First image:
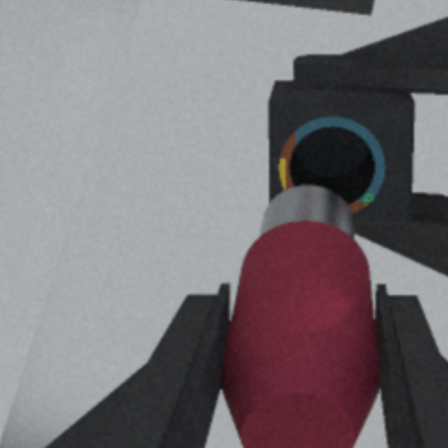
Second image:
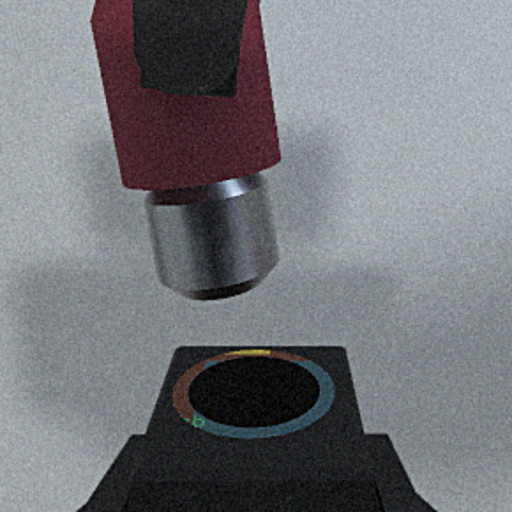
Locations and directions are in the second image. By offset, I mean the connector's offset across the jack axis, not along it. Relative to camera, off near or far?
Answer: Far

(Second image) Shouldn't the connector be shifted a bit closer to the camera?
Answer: Yes

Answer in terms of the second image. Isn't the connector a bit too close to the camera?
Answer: No

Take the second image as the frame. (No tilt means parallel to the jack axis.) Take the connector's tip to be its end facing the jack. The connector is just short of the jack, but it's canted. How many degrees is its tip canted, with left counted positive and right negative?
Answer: -8°

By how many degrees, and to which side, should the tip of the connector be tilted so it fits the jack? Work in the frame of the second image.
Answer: 8° to the left

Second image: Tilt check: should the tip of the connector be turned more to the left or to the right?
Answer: left

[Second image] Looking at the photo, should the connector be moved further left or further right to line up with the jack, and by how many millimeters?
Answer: Further right, 3.6 mm

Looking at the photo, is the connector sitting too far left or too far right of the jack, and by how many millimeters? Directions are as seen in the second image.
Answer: Too far left, 3.6 mm
